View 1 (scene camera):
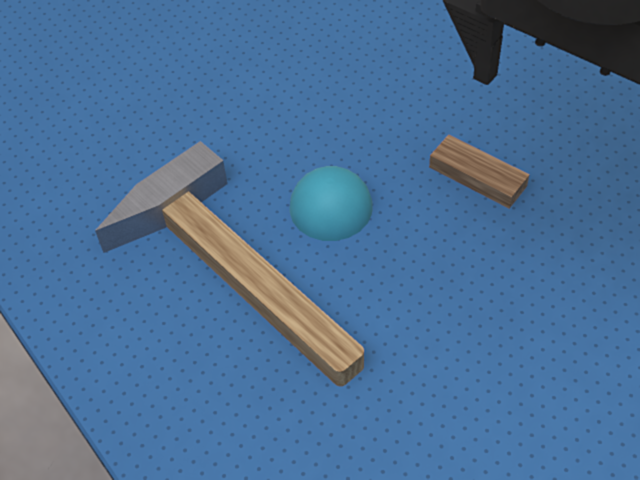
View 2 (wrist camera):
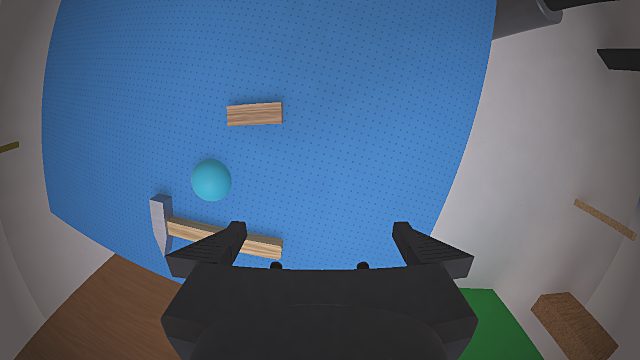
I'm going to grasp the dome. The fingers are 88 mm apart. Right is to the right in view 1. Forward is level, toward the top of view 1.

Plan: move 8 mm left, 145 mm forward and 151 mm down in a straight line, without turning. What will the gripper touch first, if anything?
Nothing
